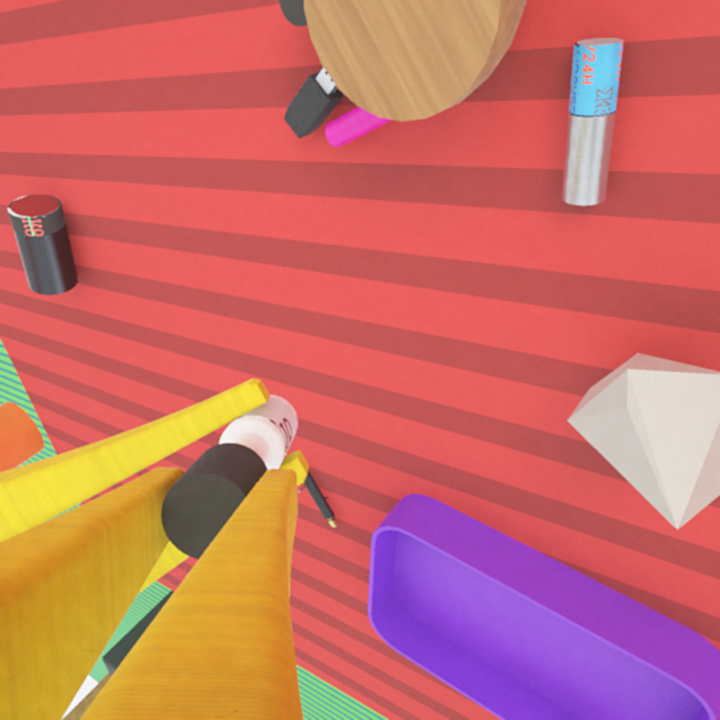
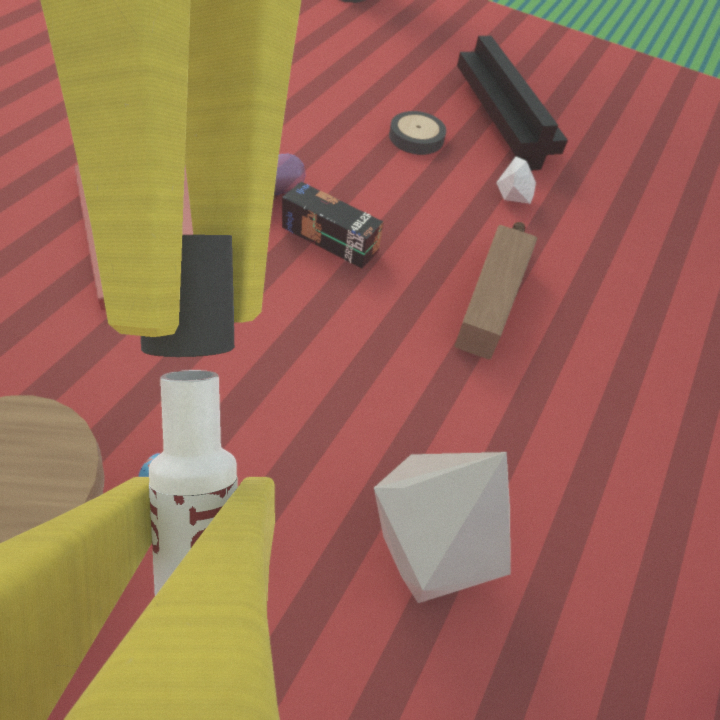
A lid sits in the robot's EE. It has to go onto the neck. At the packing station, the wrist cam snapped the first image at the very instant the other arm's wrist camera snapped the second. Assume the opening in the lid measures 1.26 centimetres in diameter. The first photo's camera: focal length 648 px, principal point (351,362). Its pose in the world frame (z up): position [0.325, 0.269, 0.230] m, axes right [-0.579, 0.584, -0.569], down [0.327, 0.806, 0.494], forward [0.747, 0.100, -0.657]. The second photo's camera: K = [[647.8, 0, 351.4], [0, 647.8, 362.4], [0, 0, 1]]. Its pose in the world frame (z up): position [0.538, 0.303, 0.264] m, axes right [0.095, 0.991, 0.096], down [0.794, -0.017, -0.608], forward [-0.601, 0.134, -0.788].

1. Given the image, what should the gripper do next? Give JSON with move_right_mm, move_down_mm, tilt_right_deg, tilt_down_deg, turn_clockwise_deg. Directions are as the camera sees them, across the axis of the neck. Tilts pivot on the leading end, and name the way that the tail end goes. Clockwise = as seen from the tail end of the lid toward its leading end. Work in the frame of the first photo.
{"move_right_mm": 0.0, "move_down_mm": 0.0, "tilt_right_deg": 0, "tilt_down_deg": 0, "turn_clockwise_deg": 0}
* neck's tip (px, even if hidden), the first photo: (236,472)
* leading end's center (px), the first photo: (231,480)
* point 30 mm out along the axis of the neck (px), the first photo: (202,523)
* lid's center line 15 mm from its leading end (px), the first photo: (215,504)
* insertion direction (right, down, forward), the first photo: [0.04, -0.15, 0.99]
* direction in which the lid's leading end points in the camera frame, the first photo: [0.04, -0.15, 0.99]
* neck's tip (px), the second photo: (189,375)
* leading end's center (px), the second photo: (188,349)
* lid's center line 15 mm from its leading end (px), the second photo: (185,271)
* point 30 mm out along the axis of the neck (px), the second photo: (183,217)
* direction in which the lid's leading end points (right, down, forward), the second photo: [-0.01, 0.98, 0.18]
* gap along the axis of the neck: 5 mm
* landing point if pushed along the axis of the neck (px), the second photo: (189,375)
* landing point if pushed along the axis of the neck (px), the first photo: (236,472)
